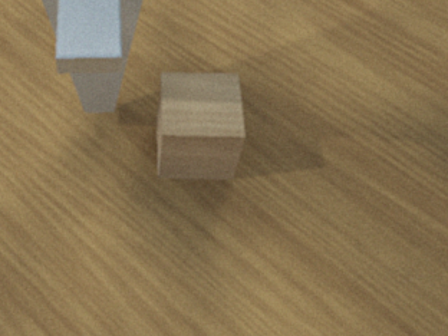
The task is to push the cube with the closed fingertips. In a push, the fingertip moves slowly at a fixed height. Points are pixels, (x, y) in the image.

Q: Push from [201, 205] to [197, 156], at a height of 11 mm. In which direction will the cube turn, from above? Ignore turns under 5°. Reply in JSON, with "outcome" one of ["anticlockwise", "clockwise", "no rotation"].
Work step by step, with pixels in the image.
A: In the image, it goes mostly up.
The center of mass is at [197, 126]. Projected to the push's height, it's at [196, 131].
The push's line passes through the center of mass.
Pushing up, through the center of mass, slides it with almost no turn.
Answer: {"outcome": "no rotation"}
